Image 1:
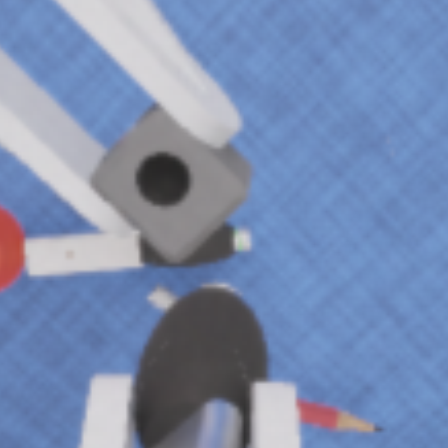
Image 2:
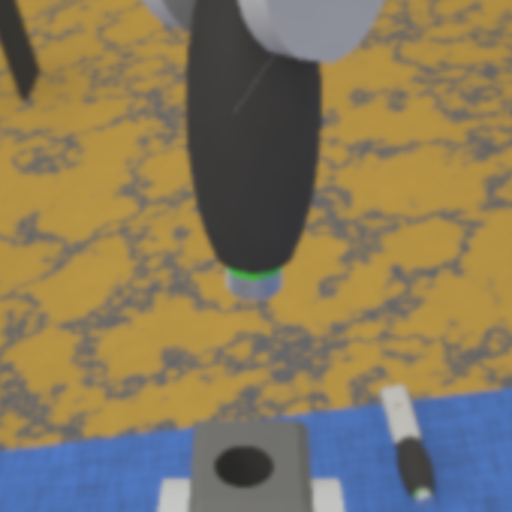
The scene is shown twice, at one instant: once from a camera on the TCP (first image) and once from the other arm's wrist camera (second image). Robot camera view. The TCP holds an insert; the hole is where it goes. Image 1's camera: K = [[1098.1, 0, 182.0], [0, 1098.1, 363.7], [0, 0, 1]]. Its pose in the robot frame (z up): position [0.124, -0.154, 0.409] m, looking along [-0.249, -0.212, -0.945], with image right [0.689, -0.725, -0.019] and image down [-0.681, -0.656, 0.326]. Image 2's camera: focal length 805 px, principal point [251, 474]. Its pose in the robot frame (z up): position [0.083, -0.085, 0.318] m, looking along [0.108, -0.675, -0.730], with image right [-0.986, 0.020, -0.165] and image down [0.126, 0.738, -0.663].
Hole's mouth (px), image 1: [163, 179]
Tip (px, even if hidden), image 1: [216, 307]
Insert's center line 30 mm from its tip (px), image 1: [198, 403]
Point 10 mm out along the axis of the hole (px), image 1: [155, 199]
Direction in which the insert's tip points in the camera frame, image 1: [0.11, -0.45, 0.89]
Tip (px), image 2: [254, 284]
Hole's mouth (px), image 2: [243, 465]
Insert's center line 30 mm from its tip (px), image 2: [253, 71]
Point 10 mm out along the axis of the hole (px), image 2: [243, 417]
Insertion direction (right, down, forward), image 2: [0.00, 0.69, 0.72]
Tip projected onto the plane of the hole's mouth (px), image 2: [254, 394]
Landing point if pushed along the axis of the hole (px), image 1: [228, 255]

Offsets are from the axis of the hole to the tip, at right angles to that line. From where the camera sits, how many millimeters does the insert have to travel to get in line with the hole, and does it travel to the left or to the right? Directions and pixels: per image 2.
1.7 mm, to the left

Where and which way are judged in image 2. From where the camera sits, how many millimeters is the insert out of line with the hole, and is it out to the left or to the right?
1.7 mm, to the right

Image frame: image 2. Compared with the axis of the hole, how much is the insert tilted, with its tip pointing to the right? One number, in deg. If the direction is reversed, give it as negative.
0

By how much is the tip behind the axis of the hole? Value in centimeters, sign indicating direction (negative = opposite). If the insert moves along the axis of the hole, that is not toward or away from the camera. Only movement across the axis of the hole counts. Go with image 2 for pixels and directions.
1.67

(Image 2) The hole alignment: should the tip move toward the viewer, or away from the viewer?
Toward

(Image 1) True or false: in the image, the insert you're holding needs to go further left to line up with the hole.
True

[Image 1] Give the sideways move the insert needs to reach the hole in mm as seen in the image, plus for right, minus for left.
-14.0 mm
